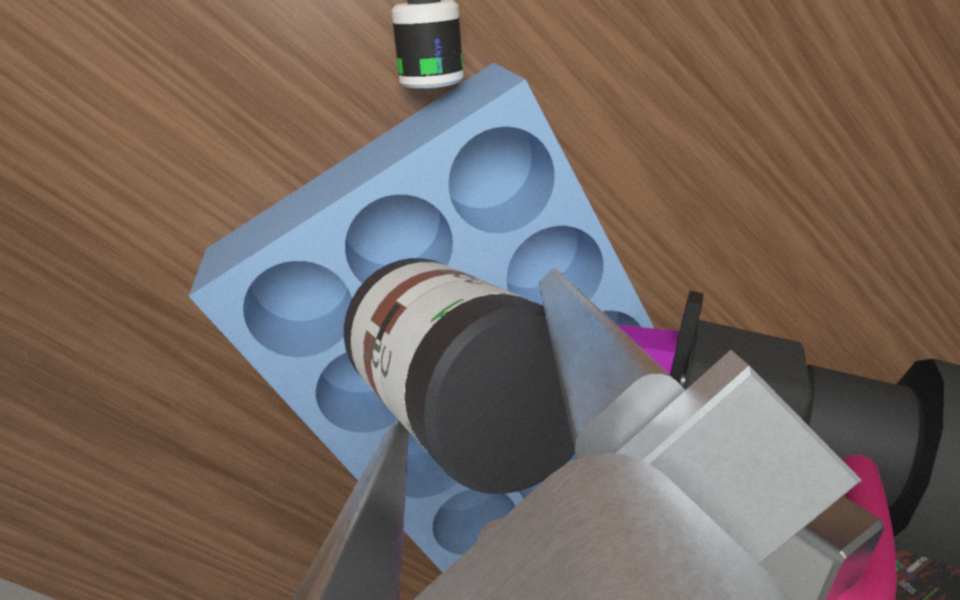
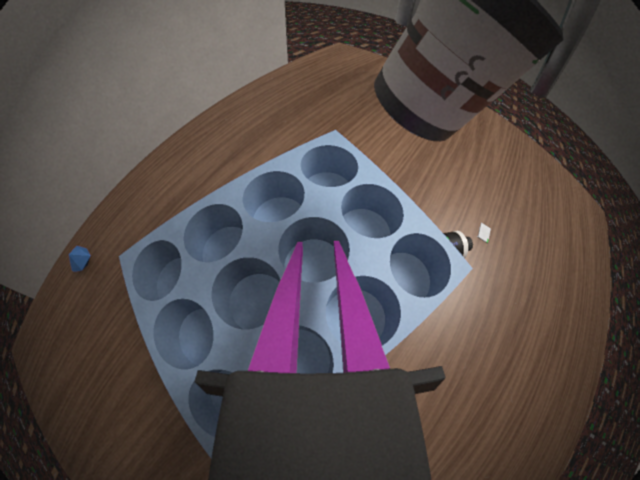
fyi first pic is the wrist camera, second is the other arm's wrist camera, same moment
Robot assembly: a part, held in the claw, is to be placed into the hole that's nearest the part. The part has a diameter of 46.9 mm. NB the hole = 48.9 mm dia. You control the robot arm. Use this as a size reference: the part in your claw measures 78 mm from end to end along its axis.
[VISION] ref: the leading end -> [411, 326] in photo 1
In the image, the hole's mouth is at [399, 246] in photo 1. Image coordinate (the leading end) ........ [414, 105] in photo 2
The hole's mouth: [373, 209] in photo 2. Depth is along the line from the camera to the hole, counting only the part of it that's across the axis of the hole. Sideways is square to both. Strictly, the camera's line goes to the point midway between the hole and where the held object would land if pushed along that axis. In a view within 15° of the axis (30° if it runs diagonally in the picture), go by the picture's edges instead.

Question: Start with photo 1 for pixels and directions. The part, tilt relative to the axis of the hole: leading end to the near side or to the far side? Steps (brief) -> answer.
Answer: Leading end at [411, 326]
50 mm back along its center line: [471, 369]
If it were straight, that would be at [434, 410]
The difference has a component of 23.2 px to the near side
At about 3.08 px/mm, that's 23.2 / 3.08 = 7.5 mm
Its back end leans asin(7.5 / 50) = 9° that way, so its leading end points to the far side
So: far side
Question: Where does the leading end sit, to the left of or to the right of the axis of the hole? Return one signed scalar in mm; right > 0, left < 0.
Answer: -4.4
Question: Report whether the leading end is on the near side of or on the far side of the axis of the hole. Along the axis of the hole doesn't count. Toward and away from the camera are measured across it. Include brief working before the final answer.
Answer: Photo 1: leading end at [411, 326], hole at [399, 246]
Photo 2: leading end at [414, 105], hole at [373, 209]
Let g be the gap along the axis, d the offset away from photo 1's camera, and s the offset to the right in photo 1
s ≈ -4.4 mm
In photo 1 it looks 26.4 mm out along the axis: 0.37 g + 0.93 d + 0.02 s = 26.4
In photo 2 it looks 57.6 mm out along the axis: 0.58 g - 0.55 d - 0.61 s = 57.6
Solving: g = 88.4 mm, d = -6.7 mm
So: near side
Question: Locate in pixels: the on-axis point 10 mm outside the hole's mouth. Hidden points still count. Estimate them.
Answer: [402, 254]
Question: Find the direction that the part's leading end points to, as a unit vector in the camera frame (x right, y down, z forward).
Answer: [-0.41, -0.20, 0.89]
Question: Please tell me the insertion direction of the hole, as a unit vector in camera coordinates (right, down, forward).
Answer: [-0.20, -0.42, 0.88]
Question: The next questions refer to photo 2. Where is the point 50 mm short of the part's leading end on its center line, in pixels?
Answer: [475, 34]
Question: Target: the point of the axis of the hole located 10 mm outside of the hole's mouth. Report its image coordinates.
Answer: [376, 201]
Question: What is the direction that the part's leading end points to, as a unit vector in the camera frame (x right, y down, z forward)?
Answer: [-0.25, 0.23, 0.94]
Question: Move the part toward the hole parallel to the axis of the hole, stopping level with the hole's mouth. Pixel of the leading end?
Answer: [378, 202]
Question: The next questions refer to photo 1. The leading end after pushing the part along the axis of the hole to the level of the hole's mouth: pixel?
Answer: [386, 235]
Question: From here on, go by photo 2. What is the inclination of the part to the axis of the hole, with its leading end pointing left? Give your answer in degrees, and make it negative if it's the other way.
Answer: 17
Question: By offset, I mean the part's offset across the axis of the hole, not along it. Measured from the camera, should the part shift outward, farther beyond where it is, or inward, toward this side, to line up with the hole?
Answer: Inward
